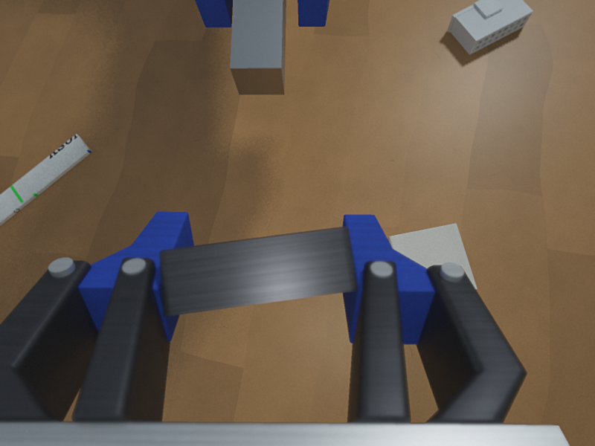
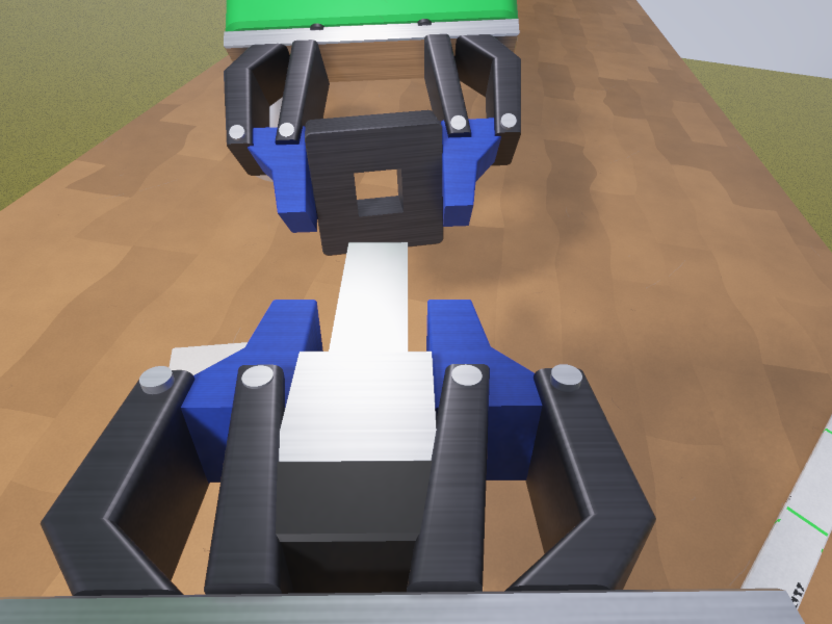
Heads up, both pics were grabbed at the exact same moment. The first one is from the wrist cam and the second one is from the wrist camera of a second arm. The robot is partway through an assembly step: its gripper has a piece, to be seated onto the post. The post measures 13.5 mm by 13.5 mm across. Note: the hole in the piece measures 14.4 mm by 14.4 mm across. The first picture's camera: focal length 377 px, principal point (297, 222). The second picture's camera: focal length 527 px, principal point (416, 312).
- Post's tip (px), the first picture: (258, 82)
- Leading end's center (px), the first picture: (261, 248)
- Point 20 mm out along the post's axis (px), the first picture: (256, 150)
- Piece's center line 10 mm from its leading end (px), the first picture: (265, 287)
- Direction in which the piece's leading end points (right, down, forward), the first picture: [-0.13, -0.98, 0.18]
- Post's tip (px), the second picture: (379, 267)
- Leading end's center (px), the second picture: (379, 193)
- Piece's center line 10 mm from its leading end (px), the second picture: (376, 181)
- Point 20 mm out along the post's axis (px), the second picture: (382, 228)
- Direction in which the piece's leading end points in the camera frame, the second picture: [0.16, 0.58, -0.80]
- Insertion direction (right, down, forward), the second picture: [0.01, 0.59, -0.81]
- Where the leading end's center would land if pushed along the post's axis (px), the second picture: (371, 272)
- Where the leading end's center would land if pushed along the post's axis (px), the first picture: (266, 85)
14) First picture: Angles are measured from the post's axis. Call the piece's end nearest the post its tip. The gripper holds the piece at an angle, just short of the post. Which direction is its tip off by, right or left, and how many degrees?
Left, 8 degrees
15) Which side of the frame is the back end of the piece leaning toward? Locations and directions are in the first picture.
Right
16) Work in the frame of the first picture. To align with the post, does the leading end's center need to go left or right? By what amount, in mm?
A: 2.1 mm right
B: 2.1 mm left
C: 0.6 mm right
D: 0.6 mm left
B
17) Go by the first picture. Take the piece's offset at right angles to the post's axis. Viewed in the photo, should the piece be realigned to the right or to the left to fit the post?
Left
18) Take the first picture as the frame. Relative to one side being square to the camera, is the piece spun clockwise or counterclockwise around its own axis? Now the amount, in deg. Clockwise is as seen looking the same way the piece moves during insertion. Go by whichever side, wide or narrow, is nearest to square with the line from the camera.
4° counterclockwise
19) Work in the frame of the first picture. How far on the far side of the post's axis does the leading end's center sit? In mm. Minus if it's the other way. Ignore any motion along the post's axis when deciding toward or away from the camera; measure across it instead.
1.2
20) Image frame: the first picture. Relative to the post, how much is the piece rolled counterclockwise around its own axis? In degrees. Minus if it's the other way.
-3
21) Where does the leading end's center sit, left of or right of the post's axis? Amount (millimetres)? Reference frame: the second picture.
1.7 mm left
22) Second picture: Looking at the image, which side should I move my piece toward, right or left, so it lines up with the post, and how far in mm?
Right, 1.7 mm
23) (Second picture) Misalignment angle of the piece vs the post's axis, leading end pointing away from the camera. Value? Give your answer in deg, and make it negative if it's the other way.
-1
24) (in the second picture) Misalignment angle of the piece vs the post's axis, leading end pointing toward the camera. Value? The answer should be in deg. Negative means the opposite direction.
1
